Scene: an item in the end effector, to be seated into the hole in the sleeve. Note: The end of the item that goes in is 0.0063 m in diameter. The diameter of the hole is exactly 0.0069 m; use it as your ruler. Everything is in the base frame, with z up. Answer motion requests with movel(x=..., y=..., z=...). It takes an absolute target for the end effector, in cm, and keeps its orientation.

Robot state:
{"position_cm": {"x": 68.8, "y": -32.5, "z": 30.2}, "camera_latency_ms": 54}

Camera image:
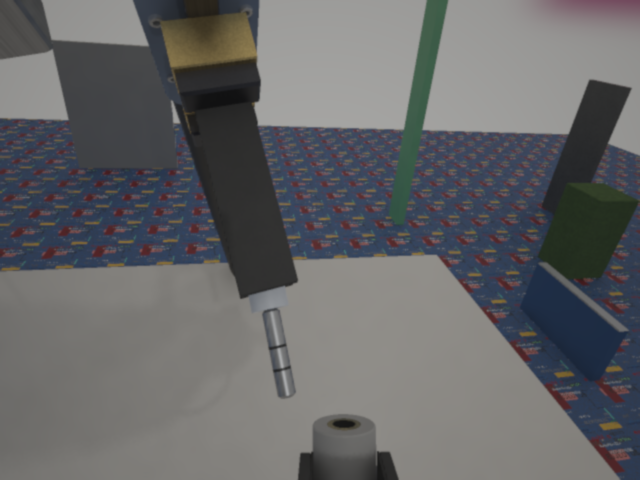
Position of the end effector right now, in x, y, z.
{"x": 68.8, "y": -32.5, "z": 30.2}
